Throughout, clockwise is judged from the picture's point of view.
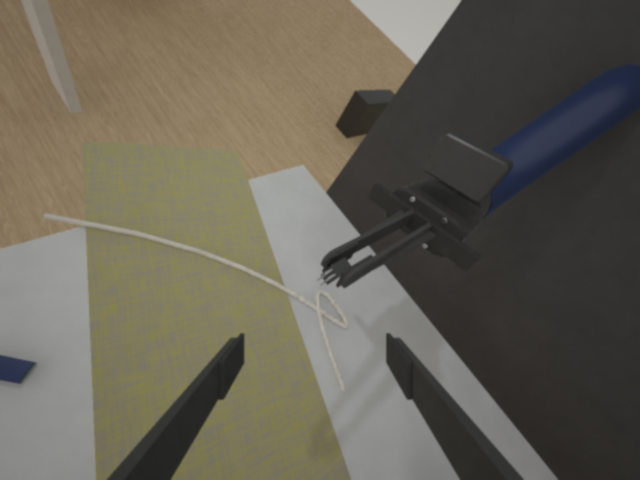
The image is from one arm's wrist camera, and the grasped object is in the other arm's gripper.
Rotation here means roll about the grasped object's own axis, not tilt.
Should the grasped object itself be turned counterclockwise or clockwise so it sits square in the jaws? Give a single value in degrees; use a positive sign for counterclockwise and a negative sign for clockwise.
16
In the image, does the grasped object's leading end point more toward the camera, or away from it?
Toward
